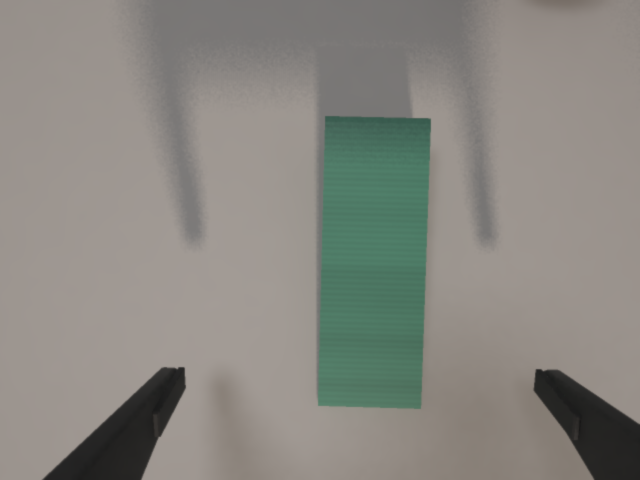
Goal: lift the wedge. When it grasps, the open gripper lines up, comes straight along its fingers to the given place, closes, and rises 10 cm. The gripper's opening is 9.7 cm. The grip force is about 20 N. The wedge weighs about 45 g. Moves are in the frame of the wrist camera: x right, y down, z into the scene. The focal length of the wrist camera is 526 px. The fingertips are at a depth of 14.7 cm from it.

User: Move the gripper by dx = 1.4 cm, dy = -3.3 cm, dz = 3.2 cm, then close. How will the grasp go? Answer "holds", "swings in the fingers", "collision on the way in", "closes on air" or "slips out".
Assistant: holds

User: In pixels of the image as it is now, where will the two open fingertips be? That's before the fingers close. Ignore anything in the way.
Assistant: (250, 255) and (537, 256)

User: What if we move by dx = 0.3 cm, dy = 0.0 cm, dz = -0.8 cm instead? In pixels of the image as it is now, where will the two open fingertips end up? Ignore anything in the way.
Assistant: (190, 384) and (558, 387)

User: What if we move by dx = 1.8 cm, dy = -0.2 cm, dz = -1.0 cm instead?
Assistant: (243, 380) and (616, 383)

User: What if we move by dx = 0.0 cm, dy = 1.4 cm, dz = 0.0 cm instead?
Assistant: (185, 426) and (533, 429)

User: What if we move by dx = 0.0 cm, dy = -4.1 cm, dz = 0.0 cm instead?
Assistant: (185, 231) and (533, 233)
